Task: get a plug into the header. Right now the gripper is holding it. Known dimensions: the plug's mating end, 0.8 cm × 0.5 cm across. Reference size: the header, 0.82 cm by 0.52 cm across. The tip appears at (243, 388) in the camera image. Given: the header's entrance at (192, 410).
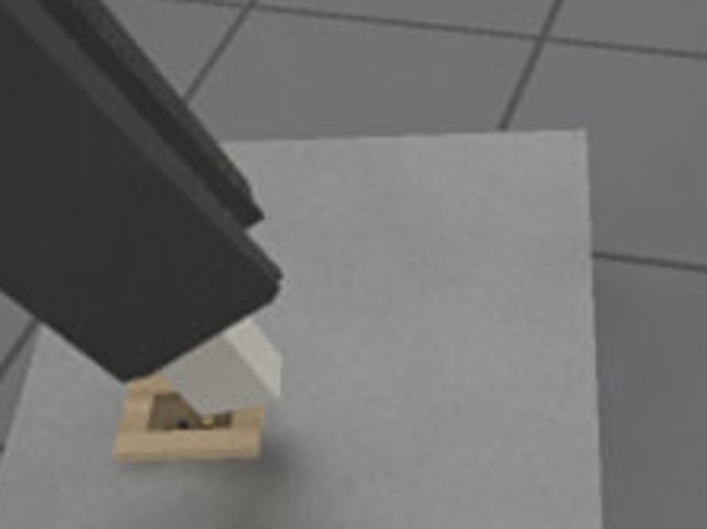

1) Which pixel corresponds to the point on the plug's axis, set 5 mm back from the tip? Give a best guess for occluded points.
(220, 361)
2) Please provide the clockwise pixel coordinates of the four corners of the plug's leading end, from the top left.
(206, 374), (282, 358), (281, 402), (203, 418)
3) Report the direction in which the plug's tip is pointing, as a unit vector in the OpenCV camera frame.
[0.25, 0.51, 0.82]
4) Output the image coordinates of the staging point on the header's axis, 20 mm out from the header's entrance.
(148, 255)
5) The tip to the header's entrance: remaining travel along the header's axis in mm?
3 mm
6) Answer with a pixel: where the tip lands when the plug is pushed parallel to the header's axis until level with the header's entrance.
(248, 410)
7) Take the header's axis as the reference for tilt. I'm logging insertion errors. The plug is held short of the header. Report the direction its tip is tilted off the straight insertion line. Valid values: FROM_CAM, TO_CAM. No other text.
FROM_CAM
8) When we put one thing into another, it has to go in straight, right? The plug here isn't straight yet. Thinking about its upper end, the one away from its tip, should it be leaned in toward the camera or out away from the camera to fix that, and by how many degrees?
Out away from the camera, 8 degrees.
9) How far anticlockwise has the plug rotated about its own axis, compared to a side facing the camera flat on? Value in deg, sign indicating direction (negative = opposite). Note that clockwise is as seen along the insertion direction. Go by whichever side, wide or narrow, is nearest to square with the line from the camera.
-35
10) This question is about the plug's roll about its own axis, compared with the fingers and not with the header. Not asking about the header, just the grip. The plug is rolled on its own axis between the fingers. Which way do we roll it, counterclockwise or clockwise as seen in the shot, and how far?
Counterclockwise, 18°
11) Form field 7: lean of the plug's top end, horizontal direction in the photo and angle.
Left, 17°
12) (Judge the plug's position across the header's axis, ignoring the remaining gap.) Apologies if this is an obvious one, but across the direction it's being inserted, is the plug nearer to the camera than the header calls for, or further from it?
nearer
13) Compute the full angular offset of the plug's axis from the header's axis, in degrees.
19
